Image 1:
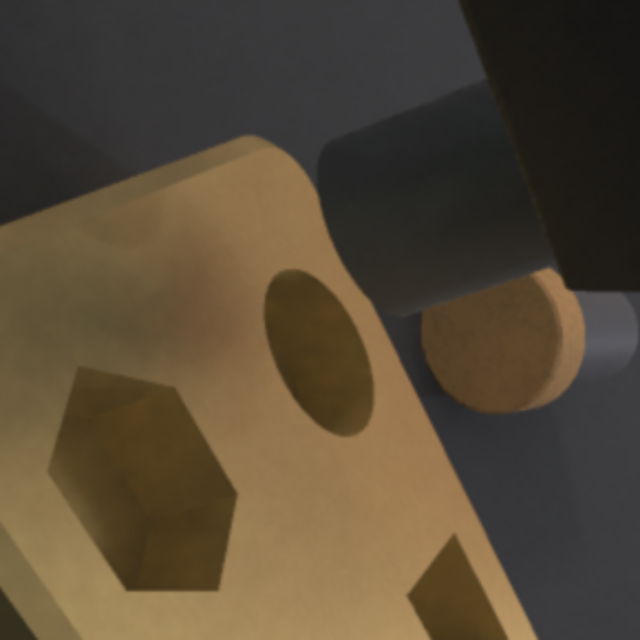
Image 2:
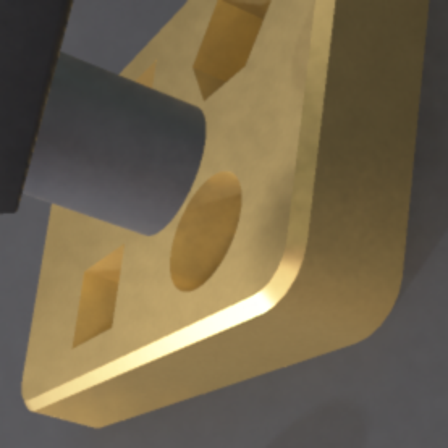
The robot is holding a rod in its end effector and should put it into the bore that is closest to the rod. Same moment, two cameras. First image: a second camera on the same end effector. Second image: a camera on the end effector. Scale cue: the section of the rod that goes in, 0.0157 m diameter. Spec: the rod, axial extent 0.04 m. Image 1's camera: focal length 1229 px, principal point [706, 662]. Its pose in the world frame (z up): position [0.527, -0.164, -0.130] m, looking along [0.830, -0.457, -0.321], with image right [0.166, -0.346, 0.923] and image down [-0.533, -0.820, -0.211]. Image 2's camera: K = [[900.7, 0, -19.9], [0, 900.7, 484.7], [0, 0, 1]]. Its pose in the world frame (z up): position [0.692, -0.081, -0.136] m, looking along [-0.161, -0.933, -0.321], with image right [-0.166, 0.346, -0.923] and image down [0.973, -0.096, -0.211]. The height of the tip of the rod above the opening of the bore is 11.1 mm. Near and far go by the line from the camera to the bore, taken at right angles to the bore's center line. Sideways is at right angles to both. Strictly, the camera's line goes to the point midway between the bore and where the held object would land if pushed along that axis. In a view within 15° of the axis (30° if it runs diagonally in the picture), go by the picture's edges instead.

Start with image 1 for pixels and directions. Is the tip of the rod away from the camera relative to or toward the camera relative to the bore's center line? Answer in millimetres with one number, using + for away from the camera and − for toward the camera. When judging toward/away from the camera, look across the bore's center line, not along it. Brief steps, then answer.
Image 1: tip at [372, 229], bore at [322, 353]
Image 2: tip at [168, 172], bore at [203, 232]
Let g be the gap along the axis, d the offset away from image 1's camera, and s the offset downward in image 1
s ≈ -8.6 mm
In image 1 it looks 8.4 mm out along the axis: 0.86 g + 0.52 d + 0.02 s = 8.4
In image 2 it looks -5.2 mm across the axis (down is positive): 0.92 d + 0.4 s = -5.2
Solving: g = 11.1 mm, d = -1.9 mm
Answer: -1.9
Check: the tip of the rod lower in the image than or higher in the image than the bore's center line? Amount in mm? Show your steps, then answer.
Tip at [372, 229], bore at [322, 353]
Gap along the axis ≈ 11.1 mm
Pushed straight in, it lands at [271, 268]
Its miss has a component of 97.8 px up in the image
Scale that way ≈ 11.41 px/mm
Offset = 97.8 / 11.41 = 8.6 mm
Answer: higher, 8.6 mm
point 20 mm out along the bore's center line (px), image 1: [503, 289]
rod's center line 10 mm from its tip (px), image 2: [95, 144]
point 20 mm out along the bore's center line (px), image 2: [70, 185]
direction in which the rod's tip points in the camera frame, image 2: [0.93, 0.21, 0.31]
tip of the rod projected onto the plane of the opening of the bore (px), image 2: [244, 200]
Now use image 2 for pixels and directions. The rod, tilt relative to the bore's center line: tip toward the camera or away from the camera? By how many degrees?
toward, 1°
